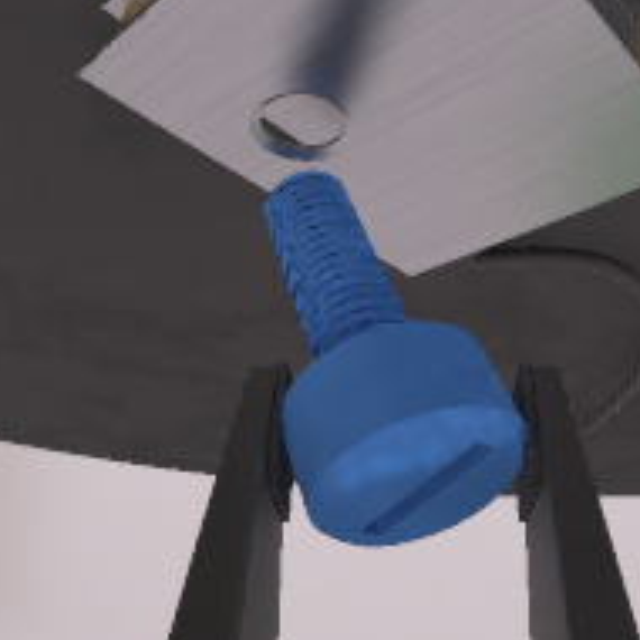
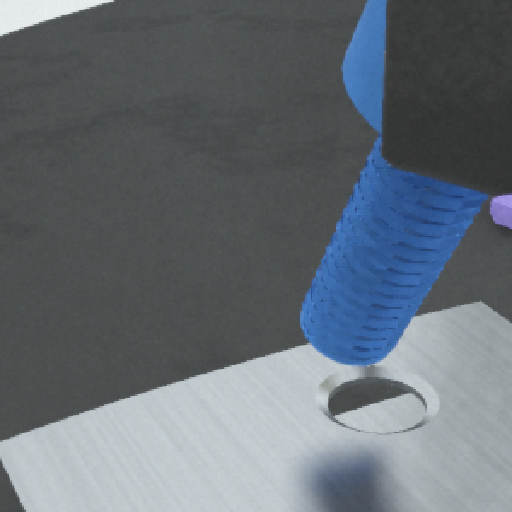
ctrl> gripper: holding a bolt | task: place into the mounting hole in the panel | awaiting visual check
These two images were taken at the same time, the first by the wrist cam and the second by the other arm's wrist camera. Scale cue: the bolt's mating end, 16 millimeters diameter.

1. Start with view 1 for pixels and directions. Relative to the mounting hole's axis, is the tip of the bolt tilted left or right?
Left
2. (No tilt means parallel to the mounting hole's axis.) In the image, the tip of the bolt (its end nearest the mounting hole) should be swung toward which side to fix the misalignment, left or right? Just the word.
right
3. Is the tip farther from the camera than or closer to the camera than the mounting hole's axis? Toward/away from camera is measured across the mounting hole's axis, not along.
Farther
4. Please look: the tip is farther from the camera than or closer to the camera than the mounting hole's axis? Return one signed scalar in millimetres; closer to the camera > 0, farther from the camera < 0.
-5
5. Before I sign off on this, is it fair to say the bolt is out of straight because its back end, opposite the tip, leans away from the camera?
No
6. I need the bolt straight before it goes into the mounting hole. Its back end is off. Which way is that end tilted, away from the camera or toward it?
Toward the camera.
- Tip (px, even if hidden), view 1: (305, 204)
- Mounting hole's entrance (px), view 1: (302, 128)
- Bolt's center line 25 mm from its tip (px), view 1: (342, 295)
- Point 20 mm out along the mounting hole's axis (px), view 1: (293, 218)
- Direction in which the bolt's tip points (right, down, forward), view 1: [-0.33, -0.58, 0.75]
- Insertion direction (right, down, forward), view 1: [0.00, -0.83, 0.55]
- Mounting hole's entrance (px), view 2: (377, 397)
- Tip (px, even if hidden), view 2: (347, 327)
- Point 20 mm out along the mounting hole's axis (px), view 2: (386, 291)
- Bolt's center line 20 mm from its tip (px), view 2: (390, 244)
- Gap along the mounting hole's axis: 13 mm
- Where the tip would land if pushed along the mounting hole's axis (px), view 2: (344, 398)
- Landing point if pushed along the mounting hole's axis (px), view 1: (311, 146)
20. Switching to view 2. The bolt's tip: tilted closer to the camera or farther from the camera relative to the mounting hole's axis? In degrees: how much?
22° farther
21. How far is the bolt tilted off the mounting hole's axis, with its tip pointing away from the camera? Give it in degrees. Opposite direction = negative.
22
